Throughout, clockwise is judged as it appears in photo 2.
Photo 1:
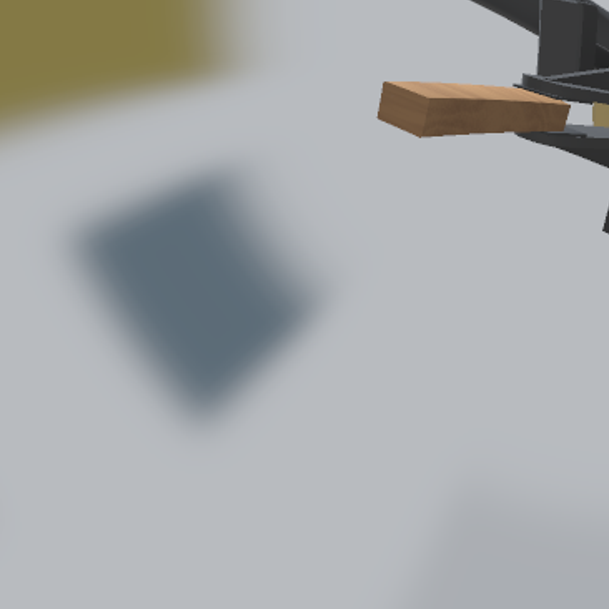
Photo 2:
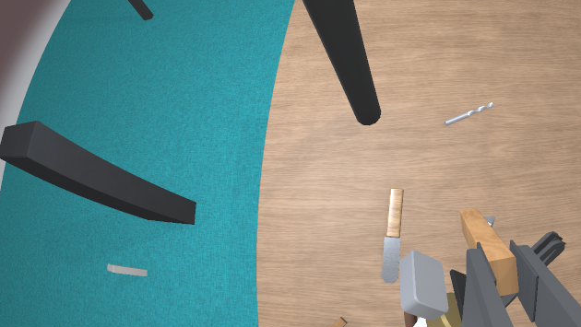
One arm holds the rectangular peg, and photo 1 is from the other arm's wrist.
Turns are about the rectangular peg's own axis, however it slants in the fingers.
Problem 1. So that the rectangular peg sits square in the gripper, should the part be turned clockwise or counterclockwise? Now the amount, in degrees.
Clockwise, 6.6°
